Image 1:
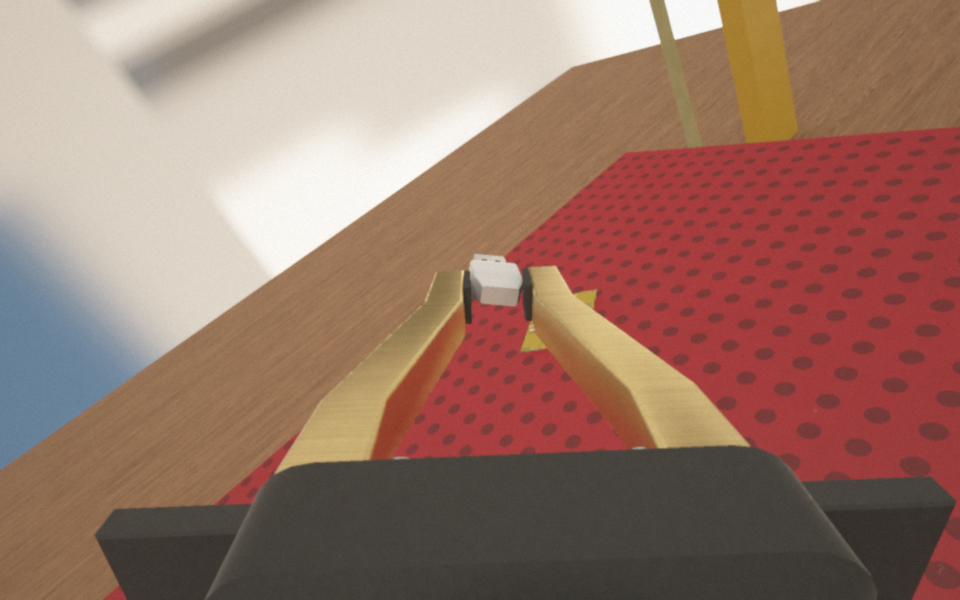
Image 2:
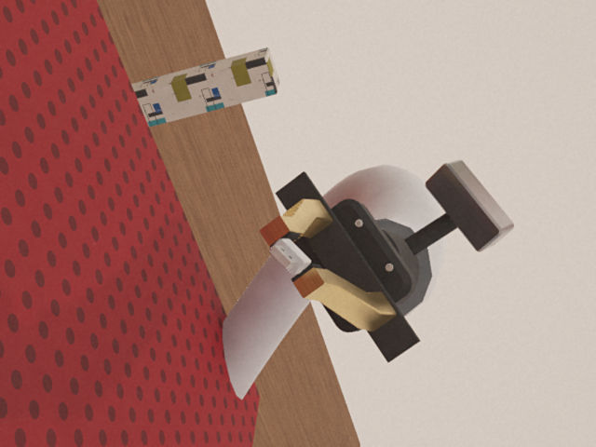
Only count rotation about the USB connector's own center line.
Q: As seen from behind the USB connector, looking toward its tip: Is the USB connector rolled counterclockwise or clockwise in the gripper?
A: Clockwise

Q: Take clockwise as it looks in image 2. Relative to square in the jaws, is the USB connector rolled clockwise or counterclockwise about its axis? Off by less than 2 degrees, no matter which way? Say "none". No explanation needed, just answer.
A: Counterclockwise

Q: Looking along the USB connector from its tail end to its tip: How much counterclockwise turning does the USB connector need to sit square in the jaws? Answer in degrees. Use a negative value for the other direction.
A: 11

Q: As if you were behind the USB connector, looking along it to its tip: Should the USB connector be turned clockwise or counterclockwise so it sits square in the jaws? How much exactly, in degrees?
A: Counterclockwise, 11 degrees
